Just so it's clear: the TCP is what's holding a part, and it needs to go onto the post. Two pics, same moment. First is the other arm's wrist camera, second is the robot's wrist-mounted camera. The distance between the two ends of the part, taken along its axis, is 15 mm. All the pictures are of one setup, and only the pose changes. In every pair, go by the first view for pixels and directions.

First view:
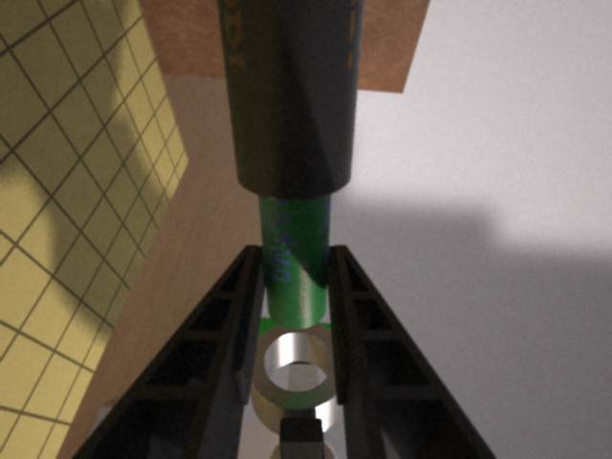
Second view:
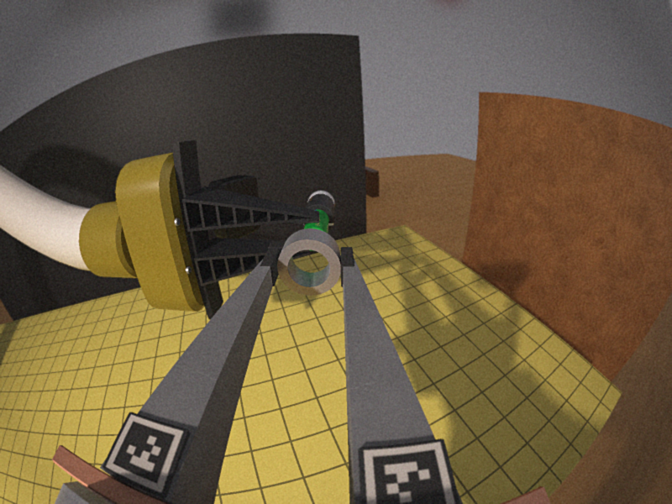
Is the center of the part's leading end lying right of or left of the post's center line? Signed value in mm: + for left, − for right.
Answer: 0
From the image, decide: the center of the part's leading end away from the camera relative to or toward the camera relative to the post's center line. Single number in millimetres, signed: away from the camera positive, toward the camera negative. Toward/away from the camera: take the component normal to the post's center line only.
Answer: 0
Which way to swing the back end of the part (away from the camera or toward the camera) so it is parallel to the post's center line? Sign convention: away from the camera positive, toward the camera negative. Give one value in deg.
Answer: 0
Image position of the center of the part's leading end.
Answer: (298, 359)
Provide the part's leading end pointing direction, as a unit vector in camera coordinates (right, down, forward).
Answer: [0.00, -0.85, -0.52]
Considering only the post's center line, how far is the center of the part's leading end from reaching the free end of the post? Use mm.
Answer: 22 mm

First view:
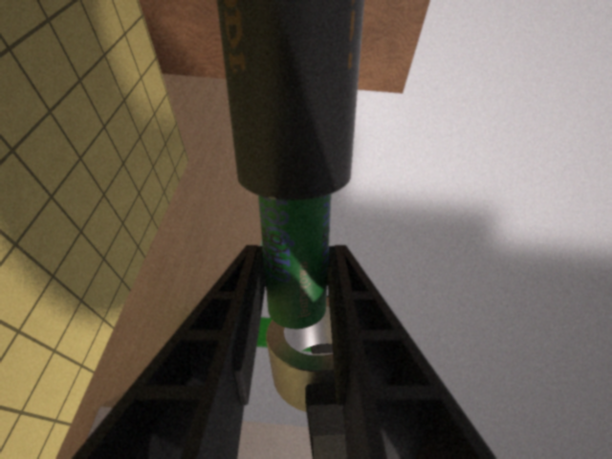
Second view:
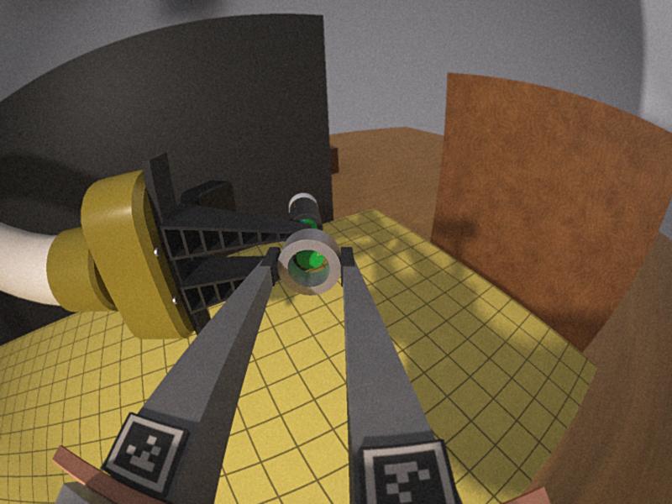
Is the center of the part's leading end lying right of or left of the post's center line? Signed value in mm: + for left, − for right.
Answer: -7
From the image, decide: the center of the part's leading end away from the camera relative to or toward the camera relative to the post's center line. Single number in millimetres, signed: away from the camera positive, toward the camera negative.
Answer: 0
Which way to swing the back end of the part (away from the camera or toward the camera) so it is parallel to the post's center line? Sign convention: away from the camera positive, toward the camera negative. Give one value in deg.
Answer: 9
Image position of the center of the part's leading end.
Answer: (320, 328)
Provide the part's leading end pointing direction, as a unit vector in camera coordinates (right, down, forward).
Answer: [-0.09, -0.92, -0.38]
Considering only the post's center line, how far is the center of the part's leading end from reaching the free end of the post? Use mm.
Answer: 9 mm

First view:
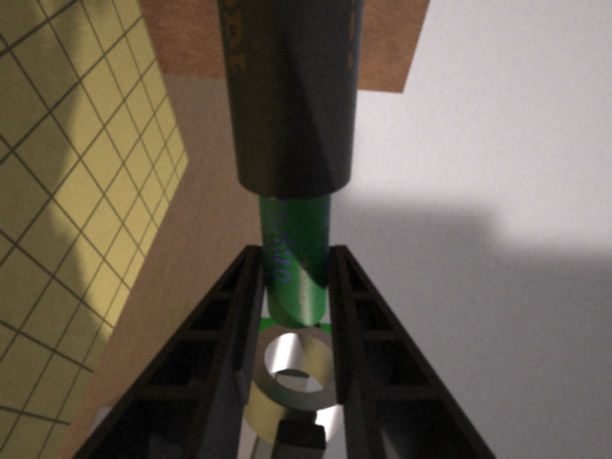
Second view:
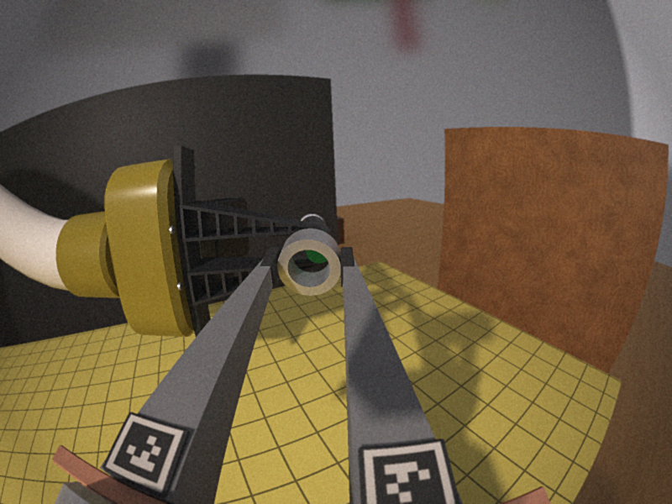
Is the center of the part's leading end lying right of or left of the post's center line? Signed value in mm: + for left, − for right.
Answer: -1
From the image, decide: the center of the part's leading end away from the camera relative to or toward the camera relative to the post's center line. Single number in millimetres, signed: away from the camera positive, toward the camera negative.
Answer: -5
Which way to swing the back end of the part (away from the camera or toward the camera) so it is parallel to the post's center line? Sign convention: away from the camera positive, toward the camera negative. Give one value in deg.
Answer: 8
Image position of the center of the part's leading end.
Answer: (301, 359)
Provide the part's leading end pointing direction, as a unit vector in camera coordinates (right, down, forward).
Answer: [0.19, -0.90, -0.40]
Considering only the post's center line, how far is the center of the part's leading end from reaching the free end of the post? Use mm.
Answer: 15 mm
